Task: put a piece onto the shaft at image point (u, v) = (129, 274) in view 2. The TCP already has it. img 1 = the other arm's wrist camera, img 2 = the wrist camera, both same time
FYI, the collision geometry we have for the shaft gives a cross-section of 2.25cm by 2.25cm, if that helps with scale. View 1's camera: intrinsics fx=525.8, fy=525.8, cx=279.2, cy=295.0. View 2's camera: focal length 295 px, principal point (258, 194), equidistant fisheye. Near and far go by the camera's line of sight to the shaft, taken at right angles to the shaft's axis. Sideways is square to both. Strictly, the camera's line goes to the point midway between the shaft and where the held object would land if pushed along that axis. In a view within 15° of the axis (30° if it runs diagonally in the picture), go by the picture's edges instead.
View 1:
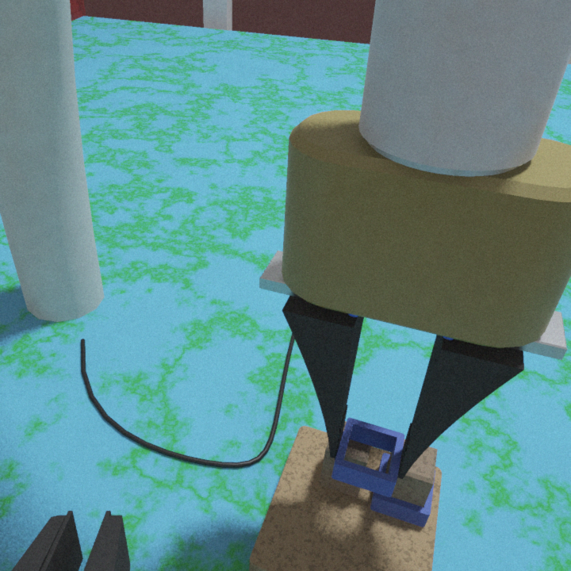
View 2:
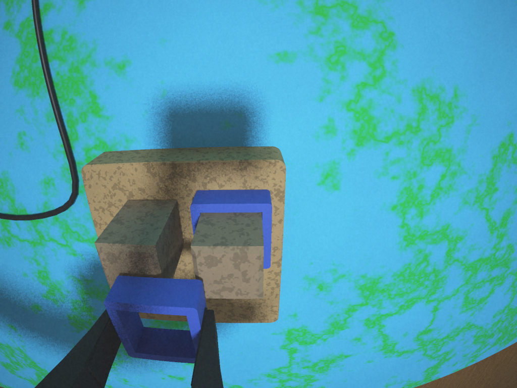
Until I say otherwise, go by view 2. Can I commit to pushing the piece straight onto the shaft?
Not yet. Shift the piece 16.2 mm to the left and 7.4 mm toward the viewer. Then slide it straight on.
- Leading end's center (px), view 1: (366, 463)
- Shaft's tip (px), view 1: (351, 438)
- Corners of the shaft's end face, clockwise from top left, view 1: (338, 419), (372, 429), (365, 457), (329, 446)
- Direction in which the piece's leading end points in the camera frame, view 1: [-0.06, 0.79, 0.61]
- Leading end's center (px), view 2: (165, 309)
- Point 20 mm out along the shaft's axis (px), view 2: (109, 316)
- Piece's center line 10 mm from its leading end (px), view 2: (159, 330)
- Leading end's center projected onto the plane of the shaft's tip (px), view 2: (166, 305)
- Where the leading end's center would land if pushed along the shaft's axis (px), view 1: (365, 465)
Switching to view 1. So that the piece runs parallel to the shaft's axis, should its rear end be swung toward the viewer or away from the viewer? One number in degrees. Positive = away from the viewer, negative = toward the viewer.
0.0
